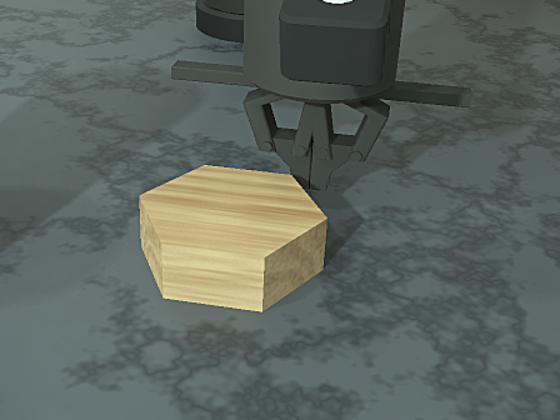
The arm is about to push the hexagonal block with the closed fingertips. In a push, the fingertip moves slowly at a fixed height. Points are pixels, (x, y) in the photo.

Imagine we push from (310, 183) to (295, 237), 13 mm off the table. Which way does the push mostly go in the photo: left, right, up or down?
down

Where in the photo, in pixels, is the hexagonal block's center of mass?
(231, 232)

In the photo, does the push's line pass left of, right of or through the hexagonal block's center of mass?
Right of it

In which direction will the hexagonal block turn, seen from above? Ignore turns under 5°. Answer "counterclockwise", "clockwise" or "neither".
clockwise
